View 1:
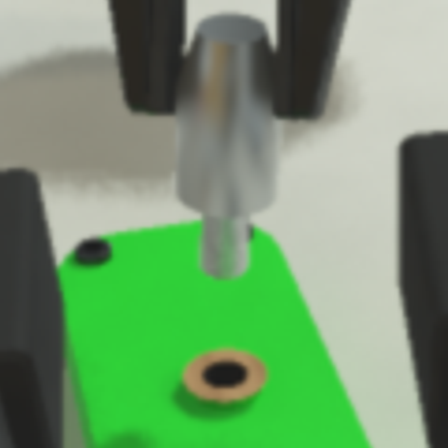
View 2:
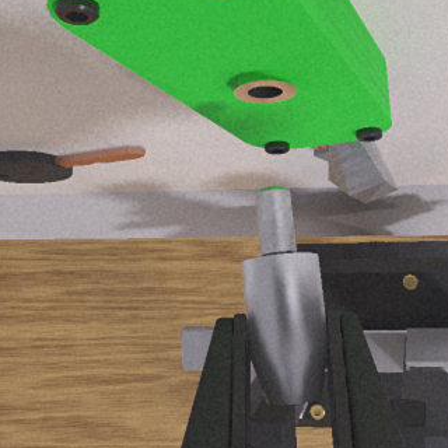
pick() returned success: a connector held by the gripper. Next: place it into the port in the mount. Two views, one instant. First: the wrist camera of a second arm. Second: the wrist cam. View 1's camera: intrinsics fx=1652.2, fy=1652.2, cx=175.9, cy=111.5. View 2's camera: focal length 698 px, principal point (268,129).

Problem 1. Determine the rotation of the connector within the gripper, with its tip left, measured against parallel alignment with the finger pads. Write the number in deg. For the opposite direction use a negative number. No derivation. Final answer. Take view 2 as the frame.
+4
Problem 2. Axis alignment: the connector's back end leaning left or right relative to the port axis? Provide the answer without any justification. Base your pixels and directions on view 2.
Right
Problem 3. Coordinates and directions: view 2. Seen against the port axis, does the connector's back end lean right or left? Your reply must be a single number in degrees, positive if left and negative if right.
-4
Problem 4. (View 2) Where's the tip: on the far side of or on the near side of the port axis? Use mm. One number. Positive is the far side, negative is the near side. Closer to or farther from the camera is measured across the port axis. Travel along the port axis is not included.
+1.1
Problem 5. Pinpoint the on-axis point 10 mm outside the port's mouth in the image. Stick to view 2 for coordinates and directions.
(267,151)
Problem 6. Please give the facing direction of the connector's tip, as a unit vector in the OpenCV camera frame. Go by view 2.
[-0.10, -0.95, 0.31]
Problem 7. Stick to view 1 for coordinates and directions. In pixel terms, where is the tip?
(223,271)
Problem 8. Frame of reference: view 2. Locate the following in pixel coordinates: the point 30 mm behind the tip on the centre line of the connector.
(293,393)
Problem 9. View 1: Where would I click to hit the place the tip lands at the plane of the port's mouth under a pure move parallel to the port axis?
(228,380)
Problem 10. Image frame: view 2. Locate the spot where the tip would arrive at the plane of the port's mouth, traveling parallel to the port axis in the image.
(268,94)
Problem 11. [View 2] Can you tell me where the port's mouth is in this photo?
(265,92)
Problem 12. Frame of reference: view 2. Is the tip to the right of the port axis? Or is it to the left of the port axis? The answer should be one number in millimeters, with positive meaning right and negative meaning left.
+0.5
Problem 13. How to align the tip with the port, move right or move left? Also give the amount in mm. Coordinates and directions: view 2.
Left, 0.5 mm
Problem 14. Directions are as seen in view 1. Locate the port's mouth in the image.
(225,374)
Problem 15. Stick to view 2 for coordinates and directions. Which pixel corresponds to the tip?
(271,188)
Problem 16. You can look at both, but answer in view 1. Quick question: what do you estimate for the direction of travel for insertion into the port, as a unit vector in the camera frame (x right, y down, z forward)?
[0.05, 0.88, 0.47]
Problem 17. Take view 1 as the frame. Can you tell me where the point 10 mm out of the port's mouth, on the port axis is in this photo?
(222,306)
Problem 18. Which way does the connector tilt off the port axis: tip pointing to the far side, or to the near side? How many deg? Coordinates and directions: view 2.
0°
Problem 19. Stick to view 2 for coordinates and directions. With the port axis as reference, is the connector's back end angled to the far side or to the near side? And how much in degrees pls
0°
